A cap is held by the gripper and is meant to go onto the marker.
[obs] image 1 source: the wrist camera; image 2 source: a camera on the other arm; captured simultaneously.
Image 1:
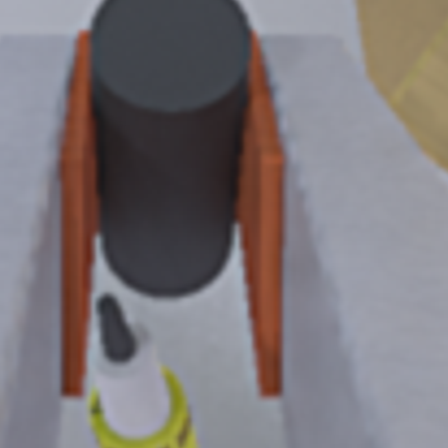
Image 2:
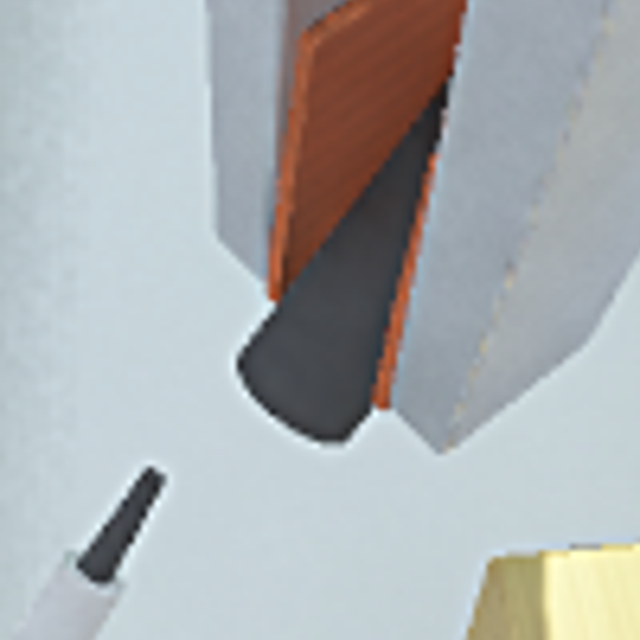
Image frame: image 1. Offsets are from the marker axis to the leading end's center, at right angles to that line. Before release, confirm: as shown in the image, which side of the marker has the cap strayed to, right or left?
Right
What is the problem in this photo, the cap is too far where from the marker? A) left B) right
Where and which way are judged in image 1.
B
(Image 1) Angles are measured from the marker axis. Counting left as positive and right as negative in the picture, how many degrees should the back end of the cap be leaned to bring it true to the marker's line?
5°
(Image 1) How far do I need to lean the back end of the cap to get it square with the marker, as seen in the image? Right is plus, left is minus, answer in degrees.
-5°
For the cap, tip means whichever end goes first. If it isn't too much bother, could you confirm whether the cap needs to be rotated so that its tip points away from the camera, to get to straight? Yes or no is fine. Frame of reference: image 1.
No
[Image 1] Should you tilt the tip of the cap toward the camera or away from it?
toward
